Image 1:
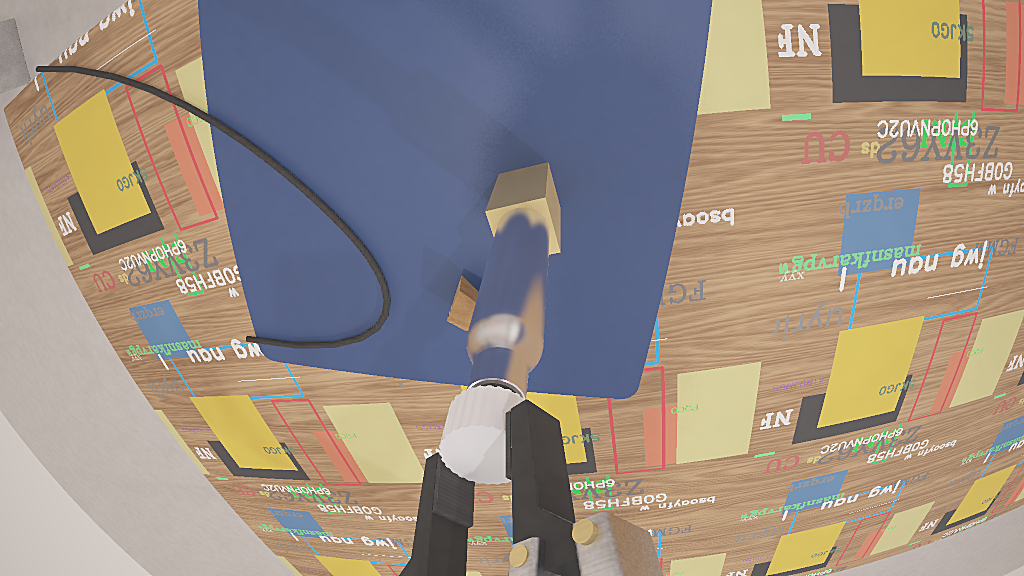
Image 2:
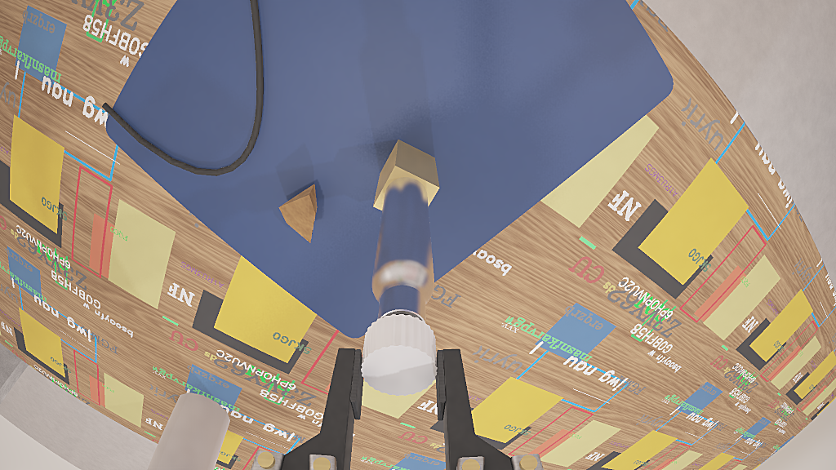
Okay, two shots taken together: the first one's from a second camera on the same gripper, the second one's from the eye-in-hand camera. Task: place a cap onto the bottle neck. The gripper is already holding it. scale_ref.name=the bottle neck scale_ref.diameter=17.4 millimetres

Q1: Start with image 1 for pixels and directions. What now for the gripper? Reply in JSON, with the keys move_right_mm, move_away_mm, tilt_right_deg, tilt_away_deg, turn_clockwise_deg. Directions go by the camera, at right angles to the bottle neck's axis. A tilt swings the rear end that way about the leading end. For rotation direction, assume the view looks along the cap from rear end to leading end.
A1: {"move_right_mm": 0.2, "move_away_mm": -0.4, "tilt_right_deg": 0, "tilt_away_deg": 0, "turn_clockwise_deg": 0}
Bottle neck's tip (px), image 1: (495, 401)
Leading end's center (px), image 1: (491, 417)
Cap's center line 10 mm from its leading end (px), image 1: (487, 444)
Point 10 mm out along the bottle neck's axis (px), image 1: (490, 427)
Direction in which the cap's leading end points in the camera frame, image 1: [0.09, -0.53, 0.84]
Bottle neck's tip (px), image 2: (401, 329)
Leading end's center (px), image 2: (400, 340)
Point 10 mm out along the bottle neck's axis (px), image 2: (401, 349)
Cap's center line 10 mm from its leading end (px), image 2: (399, 362)
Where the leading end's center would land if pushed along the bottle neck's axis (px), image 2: (400, 329)
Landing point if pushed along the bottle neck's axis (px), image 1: (494, 402)
